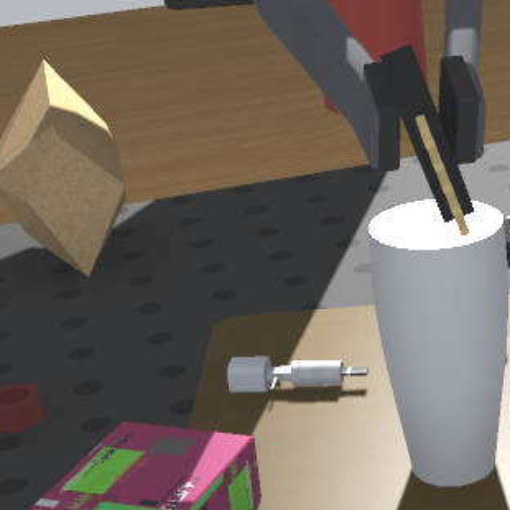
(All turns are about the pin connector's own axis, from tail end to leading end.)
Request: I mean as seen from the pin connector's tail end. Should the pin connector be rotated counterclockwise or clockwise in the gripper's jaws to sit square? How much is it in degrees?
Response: Counterclockwise, 20°
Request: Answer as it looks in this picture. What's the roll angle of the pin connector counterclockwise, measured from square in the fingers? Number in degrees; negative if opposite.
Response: 20
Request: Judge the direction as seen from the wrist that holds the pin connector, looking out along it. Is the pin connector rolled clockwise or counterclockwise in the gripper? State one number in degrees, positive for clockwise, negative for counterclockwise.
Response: 20
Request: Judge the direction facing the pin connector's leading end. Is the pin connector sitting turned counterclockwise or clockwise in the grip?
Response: Counterclockwise
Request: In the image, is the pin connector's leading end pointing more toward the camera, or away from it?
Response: Toward
